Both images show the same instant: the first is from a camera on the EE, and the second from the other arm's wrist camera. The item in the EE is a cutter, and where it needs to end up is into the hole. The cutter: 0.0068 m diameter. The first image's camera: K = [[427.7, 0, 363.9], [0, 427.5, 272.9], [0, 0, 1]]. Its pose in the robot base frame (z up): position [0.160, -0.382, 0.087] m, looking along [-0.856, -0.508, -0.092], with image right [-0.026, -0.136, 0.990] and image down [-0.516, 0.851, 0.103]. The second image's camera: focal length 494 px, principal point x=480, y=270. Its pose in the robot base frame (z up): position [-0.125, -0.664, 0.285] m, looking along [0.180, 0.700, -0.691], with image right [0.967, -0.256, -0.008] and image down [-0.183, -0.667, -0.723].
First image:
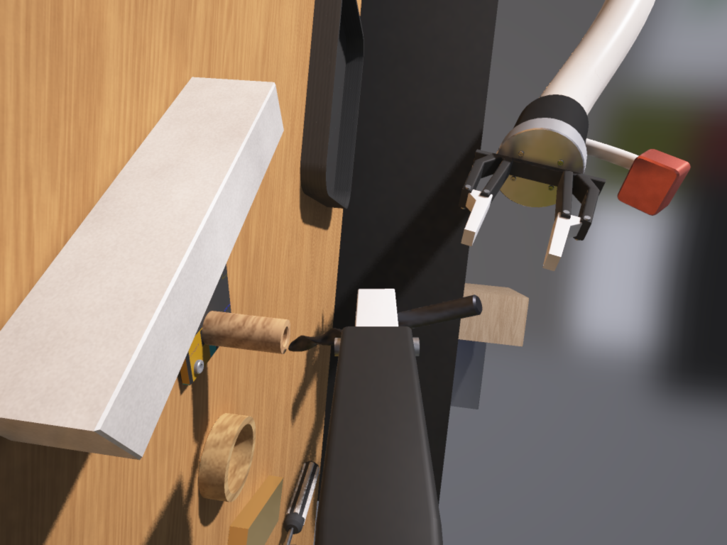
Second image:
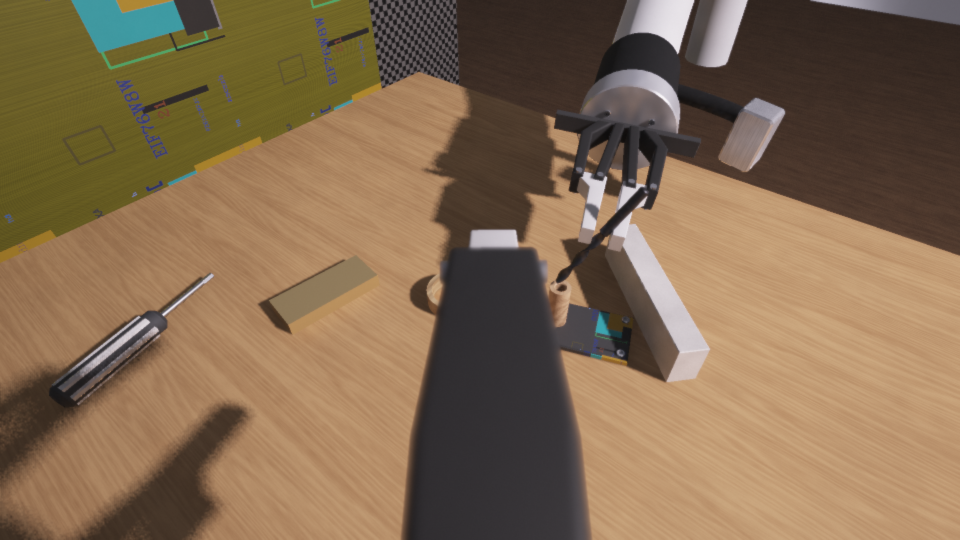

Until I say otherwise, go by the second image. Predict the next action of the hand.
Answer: Swing the cutter's rear end 32° left and 15° to the near side, pivoting on its leading end. Shift the cutter 2.8 mm right and 1.8 mm to the near side. Then push it straight in.
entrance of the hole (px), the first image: x=285, y=336
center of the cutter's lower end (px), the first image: x=292, y=345
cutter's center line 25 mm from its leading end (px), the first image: x=337, y=335
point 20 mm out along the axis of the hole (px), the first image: x=331, y=342
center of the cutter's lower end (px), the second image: x=557, y=281
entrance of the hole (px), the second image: x=560, y=287
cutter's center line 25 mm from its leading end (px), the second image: x=581, y=256
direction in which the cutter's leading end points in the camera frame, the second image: [-0.55, 0.67, 0.50]
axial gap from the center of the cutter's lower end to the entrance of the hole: 3.5 mm
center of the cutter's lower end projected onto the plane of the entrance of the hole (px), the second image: x=556, y=284
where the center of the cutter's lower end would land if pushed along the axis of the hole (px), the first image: x=284, y=344
